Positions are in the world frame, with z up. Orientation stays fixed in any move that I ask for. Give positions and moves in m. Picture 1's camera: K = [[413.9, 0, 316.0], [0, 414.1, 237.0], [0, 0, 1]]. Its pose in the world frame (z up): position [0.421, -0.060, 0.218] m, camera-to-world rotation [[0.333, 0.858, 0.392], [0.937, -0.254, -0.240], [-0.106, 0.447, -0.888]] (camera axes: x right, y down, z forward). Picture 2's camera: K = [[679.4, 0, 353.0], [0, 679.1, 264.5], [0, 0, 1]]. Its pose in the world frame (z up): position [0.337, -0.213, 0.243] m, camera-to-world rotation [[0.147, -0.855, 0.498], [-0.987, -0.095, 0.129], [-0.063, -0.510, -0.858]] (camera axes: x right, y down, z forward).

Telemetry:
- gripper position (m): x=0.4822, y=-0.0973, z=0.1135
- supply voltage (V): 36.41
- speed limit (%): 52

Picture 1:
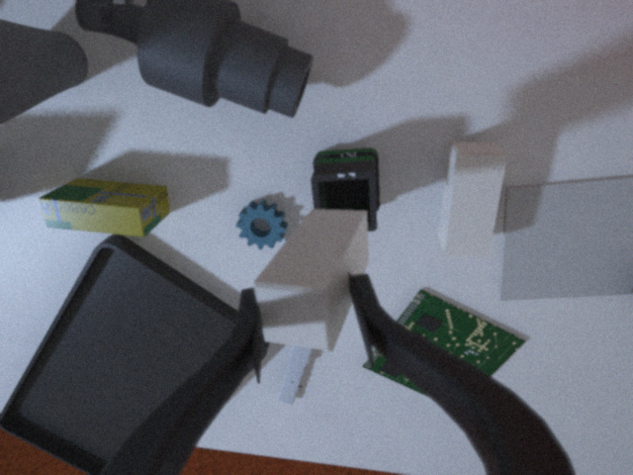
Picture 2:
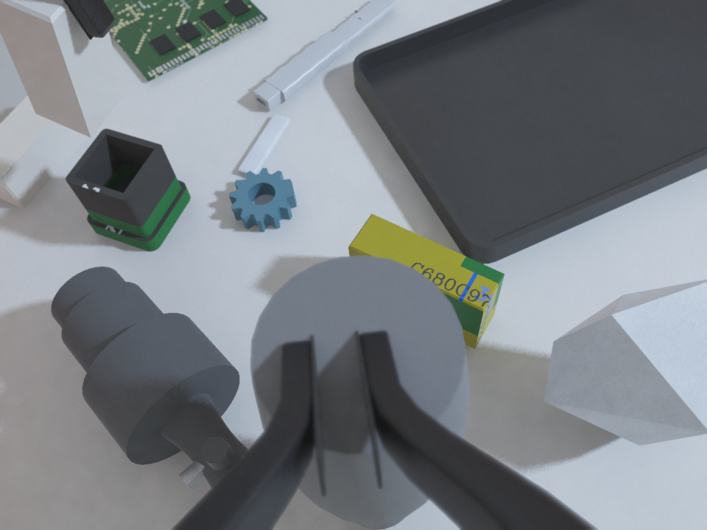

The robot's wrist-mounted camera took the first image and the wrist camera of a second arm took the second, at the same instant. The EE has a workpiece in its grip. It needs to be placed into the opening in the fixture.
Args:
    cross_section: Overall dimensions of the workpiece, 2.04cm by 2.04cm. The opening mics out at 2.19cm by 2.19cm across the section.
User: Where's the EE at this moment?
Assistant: x=0.4822, y=-0.0973, z=0.1135

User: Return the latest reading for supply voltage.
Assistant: 36.41 V

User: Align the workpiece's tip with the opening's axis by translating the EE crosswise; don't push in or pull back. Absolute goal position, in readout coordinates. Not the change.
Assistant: x=0.4822, y=-0.0975, z=0.1135
